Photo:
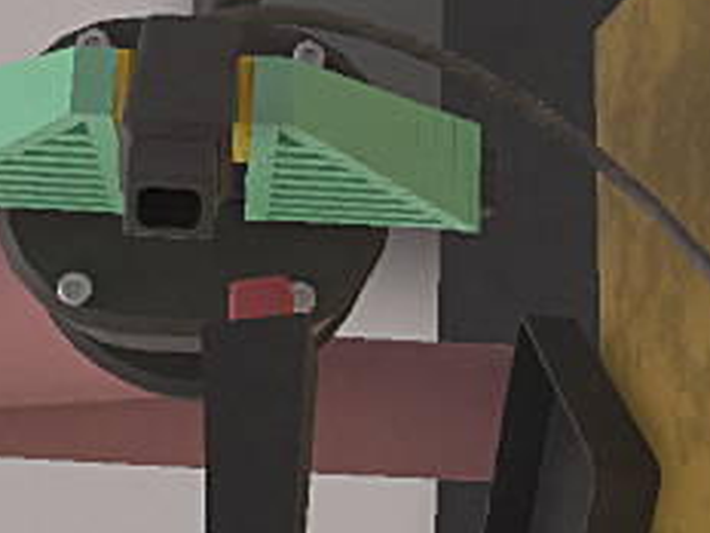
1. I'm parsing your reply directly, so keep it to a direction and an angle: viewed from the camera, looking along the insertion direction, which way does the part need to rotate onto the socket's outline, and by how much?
clockwise 13°
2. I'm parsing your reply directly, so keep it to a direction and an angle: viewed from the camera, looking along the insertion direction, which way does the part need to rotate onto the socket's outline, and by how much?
clockwise 13°
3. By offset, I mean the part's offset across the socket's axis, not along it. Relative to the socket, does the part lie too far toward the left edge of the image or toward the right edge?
It lies too far toward the right edge.
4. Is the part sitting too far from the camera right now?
Yes
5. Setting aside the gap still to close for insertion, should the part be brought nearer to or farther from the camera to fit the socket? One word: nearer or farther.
nearer
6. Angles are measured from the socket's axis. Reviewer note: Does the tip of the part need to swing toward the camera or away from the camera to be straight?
The tip needs to swing 9° away from the camera.
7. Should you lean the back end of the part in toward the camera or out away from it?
toward
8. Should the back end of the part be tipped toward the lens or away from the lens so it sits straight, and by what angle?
Toward the lens, 9°
